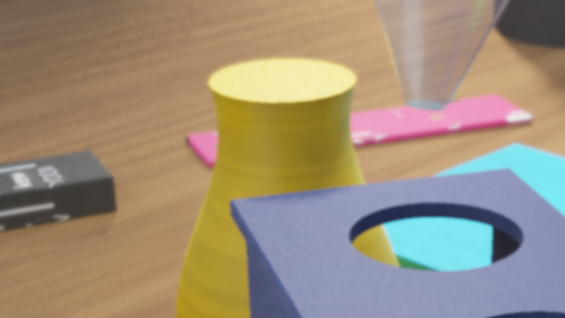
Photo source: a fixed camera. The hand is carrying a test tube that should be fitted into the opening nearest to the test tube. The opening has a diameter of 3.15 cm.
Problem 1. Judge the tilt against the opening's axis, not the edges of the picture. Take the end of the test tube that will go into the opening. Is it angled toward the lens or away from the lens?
Toward the lens
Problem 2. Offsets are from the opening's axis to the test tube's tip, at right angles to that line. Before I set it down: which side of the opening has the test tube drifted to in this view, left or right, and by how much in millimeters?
Left, 2 millimeters
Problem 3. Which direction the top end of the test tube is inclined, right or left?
It is inclined to the right.
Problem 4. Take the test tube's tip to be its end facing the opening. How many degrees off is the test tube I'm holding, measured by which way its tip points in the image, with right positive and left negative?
-6°
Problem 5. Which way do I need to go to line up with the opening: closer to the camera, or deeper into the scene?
Deeper into the scene.
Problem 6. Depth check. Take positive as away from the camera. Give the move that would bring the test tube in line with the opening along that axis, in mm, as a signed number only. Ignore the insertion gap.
+5
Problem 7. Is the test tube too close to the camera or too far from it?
Too close
